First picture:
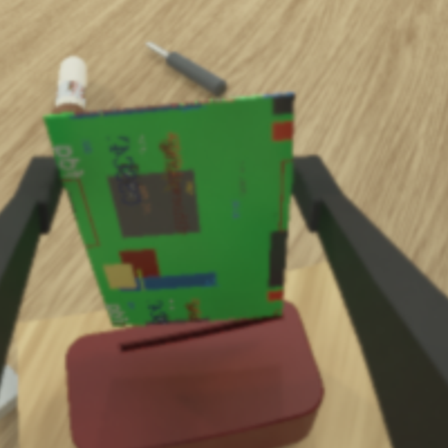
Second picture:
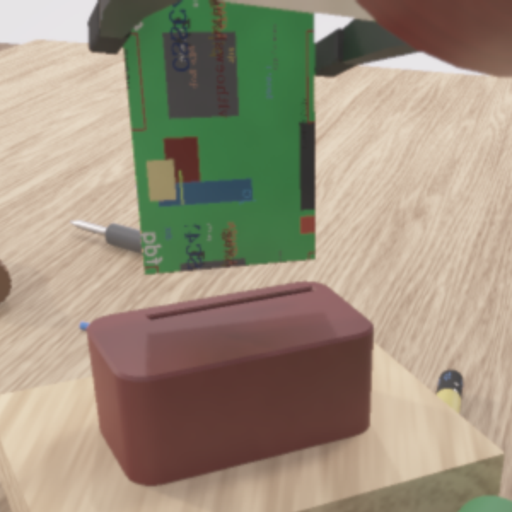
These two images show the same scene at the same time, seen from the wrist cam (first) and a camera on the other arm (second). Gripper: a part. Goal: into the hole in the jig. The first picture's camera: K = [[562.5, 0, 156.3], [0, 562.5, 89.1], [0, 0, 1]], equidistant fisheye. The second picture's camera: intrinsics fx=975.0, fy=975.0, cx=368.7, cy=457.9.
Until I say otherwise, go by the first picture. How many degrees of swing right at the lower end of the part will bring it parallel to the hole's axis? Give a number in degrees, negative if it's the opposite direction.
1

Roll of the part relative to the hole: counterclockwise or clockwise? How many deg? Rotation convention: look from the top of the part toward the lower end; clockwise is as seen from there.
Clockwise, 8°

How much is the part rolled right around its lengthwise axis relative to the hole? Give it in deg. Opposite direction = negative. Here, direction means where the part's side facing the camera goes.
-8

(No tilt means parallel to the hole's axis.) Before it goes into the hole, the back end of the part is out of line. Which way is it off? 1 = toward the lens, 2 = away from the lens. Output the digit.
2

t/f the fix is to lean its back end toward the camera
true

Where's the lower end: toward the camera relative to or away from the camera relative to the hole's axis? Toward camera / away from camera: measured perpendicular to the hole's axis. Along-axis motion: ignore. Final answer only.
Toward
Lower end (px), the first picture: (197, 321)
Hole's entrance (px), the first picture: (201, 332)
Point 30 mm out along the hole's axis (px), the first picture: (194, 288)
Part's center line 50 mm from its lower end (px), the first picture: (183, 219)
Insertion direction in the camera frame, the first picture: [0.13, 0.77, 0.62]
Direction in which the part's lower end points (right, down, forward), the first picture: [0.12, 0.81, 0.57]
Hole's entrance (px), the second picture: (234, 302)
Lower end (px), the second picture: (232, 267)
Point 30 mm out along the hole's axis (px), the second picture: (230, 210)
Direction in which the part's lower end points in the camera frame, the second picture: [-0.02, 0.87, 0.49]
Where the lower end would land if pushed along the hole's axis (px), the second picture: (234, 305)
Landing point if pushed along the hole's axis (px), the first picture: (199, 338)
